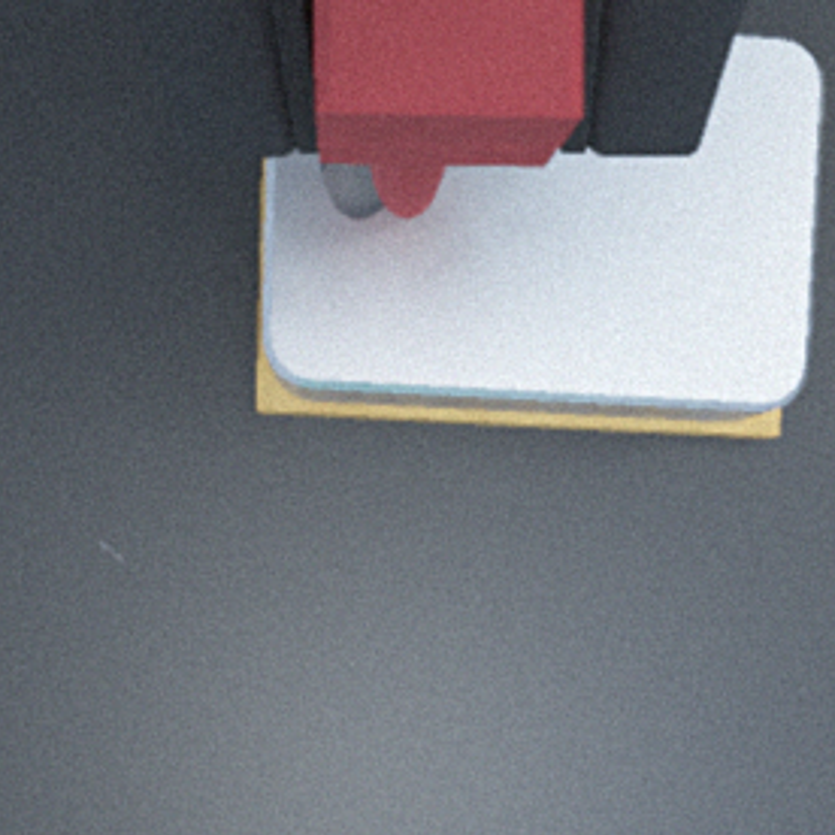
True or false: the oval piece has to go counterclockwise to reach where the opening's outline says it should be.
False.
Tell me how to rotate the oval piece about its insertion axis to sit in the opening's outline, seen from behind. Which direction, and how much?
Clockwise, 3 degrees
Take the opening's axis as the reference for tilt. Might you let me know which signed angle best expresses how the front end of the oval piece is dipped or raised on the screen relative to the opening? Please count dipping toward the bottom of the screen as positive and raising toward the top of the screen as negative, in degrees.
-4°
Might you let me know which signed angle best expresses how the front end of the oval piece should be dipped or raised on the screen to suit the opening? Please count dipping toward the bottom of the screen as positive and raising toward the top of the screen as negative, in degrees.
+4°
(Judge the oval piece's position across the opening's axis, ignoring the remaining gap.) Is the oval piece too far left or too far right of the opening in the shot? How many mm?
Right, 5 mm
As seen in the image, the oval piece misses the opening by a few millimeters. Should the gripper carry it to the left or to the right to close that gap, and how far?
To the left, 5 mm
